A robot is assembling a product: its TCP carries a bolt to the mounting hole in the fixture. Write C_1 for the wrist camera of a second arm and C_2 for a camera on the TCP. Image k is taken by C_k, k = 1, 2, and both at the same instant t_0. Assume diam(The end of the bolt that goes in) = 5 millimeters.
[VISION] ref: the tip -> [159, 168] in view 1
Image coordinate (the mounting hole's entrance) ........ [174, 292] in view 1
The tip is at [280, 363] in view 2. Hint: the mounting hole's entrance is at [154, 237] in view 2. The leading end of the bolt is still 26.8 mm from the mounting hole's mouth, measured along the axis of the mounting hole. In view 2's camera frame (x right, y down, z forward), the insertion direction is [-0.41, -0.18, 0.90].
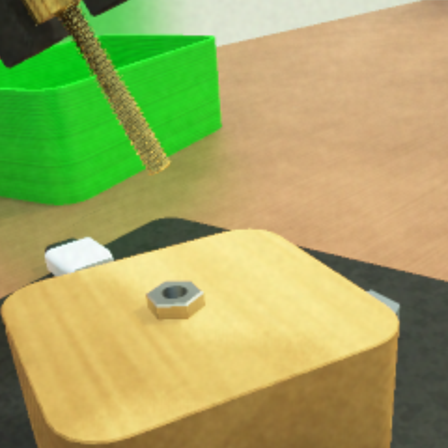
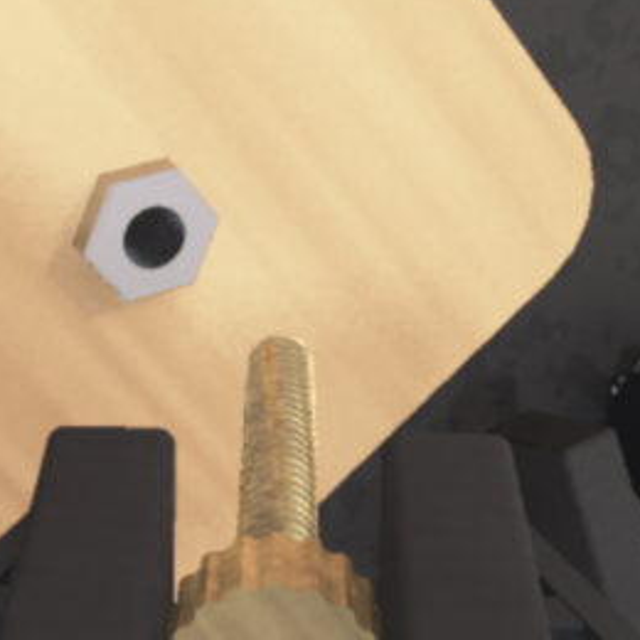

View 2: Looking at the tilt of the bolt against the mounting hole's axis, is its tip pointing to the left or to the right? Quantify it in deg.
24° right
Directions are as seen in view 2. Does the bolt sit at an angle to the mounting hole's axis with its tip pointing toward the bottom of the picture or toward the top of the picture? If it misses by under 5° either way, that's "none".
none
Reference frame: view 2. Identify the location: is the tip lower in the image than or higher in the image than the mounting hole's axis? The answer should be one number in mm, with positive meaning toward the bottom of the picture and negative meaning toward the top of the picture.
-0.1
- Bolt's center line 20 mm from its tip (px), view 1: [103, 71]
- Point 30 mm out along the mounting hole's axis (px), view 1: [157, 152]
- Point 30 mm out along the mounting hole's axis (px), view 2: [298, 382]
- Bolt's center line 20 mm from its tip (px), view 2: [277, 514]
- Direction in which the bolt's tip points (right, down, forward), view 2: [0.00, -0.22, 0.97]
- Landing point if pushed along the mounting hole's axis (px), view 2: [154, 236]
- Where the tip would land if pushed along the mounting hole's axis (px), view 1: [174, 291]
